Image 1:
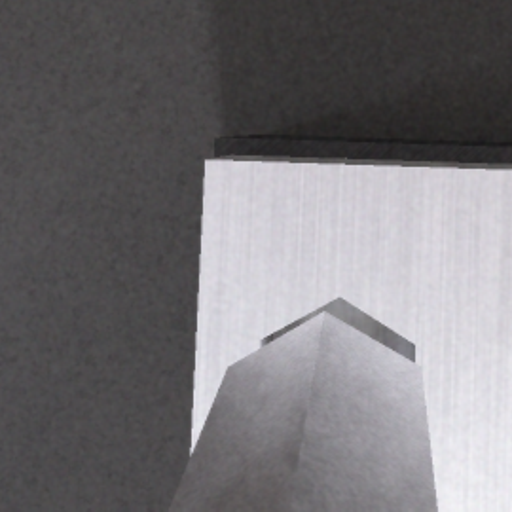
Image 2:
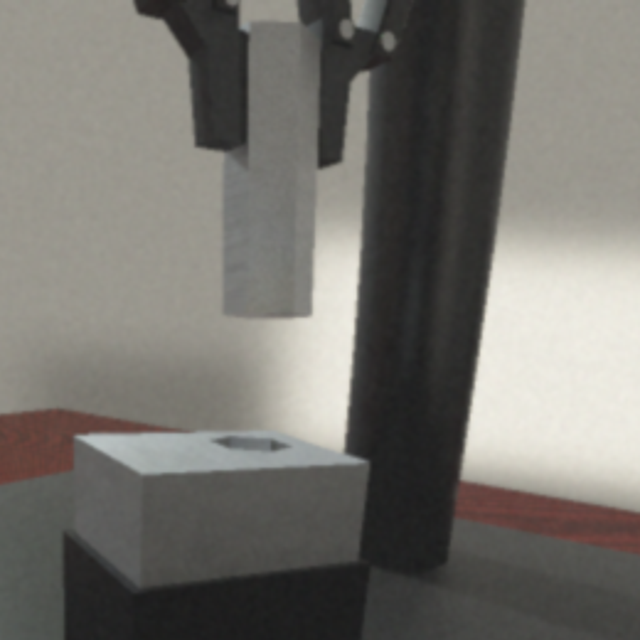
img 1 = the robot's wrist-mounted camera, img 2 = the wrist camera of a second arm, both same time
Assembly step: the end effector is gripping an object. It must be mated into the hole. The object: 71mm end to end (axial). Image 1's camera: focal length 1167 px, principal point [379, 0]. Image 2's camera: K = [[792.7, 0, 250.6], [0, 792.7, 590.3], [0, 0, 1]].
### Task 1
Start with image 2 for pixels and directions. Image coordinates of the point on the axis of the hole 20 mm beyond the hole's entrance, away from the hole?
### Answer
[255, 378]
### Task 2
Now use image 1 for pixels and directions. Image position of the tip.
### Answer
[324, 422]
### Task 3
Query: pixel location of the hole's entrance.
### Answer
[336, 388]
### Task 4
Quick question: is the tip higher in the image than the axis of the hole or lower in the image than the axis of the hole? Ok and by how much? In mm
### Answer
higher, 4 mm
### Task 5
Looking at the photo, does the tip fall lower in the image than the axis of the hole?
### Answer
no
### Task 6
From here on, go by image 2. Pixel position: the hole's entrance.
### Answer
[251, 443]
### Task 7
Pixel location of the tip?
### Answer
[267, 315]
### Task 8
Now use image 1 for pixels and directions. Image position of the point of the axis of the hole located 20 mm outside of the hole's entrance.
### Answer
[330, 421]
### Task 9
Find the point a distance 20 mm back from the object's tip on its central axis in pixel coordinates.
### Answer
[315, 495]
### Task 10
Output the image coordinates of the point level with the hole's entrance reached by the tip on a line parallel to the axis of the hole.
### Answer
[337, 358]
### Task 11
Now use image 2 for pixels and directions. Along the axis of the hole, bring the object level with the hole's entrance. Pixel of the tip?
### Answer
[258, 446]
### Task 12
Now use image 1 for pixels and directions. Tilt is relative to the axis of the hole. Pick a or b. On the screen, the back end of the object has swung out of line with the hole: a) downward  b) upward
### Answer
a
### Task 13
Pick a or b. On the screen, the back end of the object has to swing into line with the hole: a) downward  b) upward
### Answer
b
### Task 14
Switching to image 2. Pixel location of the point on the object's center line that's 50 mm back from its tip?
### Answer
[270, 125]
